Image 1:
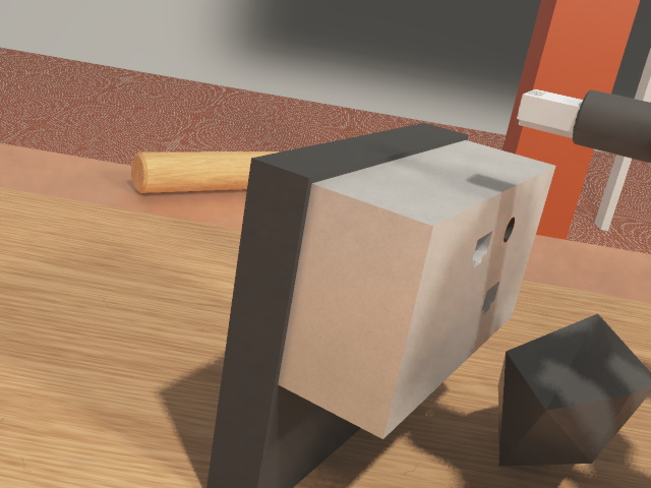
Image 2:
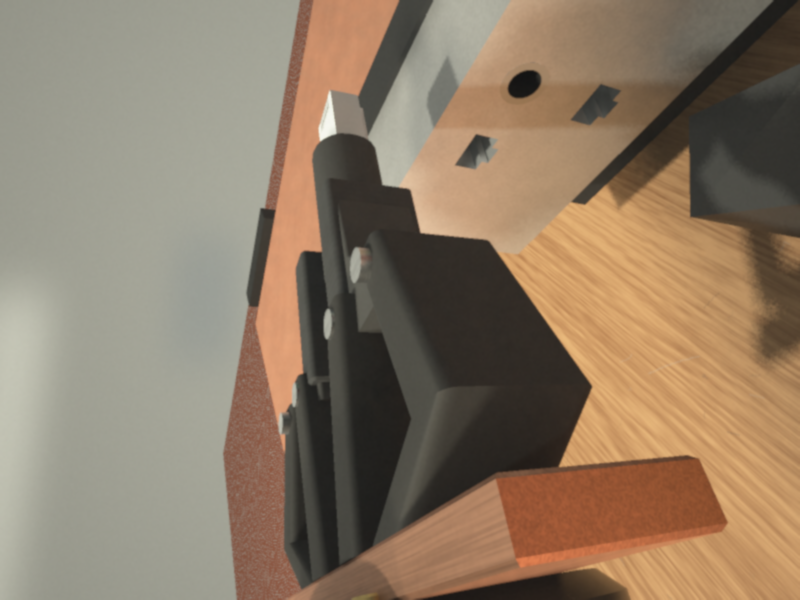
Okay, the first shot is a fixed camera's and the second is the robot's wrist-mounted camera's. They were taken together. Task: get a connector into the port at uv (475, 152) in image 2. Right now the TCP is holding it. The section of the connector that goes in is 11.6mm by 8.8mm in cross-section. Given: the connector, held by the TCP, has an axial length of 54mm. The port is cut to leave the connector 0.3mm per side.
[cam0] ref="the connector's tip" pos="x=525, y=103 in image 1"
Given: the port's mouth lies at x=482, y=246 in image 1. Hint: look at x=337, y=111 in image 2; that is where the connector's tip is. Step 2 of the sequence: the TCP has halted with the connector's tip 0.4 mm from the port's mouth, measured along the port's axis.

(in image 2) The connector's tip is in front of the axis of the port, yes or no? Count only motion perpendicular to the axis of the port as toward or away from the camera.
Yes
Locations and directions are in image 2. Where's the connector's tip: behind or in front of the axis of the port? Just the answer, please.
In front
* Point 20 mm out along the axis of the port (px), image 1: x=550, y=270
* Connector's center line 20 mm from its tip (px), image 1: x=600, y=121
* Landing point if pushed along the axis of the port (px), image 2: x=337, y=110
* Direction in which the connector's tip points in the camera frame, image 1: [-0.85, -0.31, 0.43]
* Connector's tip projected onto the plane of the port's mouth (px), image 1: x=524, y=103
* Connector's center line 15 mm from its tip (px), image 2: x=344, y=155
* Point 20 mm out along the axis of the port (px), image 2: x=493, y=208
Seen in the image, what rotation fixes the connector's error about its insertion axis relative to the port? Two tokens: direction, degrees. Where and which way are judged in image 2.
clockwise 3
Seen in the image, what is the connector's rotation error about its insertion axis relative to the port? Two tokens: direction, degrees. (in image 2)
anticlockwise 3
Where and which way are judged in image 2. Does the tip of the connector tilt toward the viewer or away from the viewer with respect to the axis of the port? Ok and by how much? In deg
2° away
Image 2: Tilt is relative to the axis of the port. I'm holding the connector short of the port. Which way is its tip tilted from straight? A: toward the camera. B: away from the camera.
B
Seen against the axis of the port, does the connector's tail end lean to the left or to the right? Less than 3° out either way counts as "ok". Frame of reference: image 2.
ok
